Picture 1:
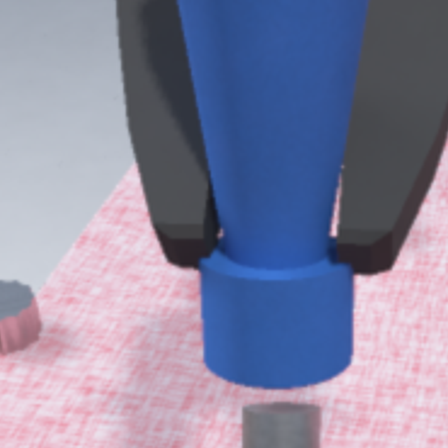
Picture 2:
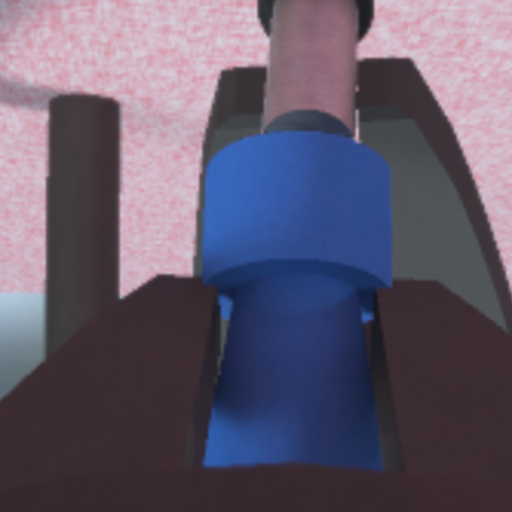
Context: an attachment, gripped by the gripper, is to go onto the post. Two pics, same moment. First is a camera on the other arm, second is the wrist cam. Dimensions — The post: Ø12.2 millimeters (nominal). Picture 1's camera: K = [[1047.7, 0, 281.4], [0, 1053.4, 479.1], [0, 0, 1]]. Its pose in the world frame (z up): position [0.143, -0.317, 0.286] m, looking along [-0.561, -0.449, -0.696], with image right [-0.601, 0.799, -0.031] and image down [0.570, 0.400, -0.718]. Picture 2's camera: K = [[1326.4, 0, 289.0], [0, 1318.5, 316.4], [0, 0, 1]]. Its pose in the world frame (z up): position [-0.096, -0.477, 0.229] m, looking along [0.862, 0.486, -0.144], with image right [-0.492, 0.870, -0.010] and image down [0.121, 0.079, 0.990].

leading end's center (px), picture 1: [278, 357]
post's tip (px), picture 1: [281, 407]
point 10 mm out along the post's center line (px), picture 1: [281, 341]
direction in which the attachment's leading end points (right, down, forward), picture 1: [0.01, 0.86, 0.51]
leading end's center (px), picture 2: [298, 175]
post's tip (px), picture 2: [307, 145]
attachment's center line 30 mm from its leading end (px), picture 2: [294, 404]
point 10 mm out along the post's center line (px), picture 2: [304, 199]
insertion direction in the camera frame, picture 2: [0.05, -0.76, 0.64]
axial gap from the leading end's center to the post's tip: 7 mm
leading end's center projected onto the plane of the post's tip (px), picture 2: [301, 135]
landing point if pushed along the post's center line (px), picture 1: [278, 406]
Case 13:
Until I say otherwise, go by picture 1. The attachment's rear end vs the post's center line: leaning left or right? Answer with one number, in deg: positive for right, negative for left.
-1
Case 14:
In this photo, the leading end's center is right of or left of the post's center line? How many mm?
left, 1 mm
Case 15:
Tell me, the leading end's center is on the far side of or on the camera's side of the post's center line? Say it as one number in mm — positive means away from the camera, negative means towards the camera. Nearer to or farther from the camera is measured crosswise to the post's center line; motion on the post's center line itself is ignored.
2
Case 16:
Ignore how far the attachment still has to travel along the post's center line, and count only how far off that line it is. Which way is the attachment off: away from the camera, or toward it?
away
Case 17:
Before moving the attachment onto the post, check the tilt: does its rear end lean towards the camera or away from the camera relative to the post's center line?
towards
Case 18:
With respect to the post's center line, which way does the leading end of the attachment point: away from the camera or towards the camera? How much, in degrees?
away, 18°
